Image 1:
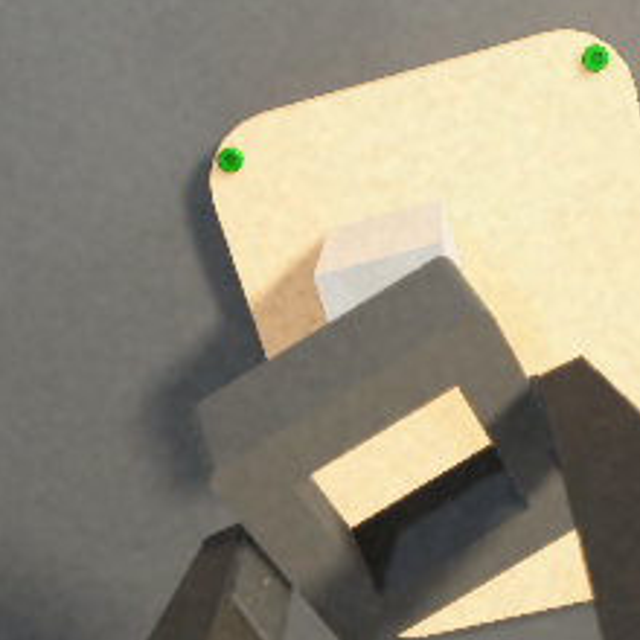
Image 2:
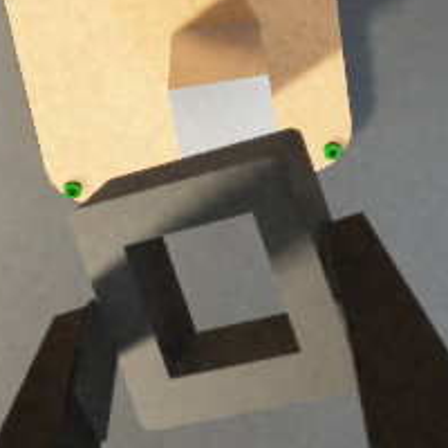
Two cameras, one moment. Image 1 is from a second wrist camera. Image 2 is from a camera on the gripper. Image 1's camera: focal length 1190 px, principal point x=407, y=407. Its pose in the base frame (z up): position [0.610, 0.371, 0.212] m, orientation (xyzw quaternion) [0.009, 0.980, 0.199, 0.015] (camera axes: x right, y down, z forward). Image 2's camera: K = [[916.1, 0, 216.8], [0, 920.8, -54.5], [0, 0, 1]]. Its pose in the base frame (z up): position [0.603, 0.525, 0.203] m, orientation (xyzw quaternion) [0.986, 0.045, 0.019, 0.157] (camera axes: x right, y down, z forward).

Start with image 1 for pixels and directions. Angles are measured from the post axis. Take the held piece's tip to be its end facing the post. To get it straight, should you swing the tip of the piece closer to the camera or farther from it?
farther

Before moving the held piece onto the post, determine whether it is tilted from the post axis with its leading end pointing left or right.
Left

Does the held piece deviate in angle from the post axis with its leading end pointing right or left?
Left

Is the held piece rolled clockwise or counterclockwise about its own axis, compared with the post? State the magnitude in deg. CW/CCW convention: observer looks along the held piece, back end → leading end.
Counterclockwise, 13°

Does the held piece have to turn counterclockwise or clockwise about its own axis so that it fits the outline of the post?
Clockwise
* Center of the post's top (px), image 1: x=395, y=320
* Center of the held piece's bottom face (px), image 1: x=383, y=430
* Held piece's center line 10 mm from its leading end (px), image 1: x=406, y=476
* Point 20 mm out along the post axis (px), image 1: x=390, y=365
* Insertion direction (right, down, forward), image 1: [0.03, -0.39, 0.92]
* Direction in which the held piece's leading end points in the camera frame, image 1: [-0.28, -0.52, 0.80]
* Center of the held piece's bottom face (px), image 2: x=233, y=257
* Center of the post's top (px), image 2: x=225, y=127
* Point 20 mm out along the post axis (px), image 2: x=229, y=181
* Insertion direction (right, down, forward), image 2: [-0.02, -0.31, 0.95]
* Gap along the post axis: 42.3 mm
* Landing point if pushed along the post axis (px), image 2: x=225, y=126
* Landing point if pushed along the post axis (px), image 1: x=395, y=321
